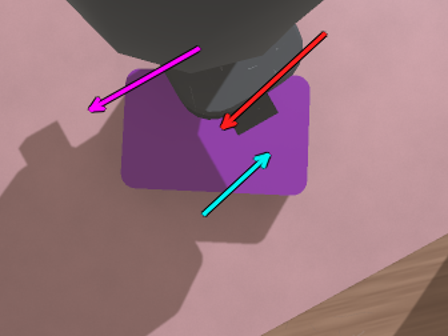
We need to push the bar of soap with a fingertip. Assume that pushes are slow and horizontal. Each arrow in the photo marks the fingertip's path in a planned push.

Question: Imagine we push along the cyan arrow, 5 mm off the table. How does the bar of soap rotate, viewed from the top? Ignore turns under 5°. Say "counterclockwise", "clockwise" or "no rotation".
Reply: counterclockwise
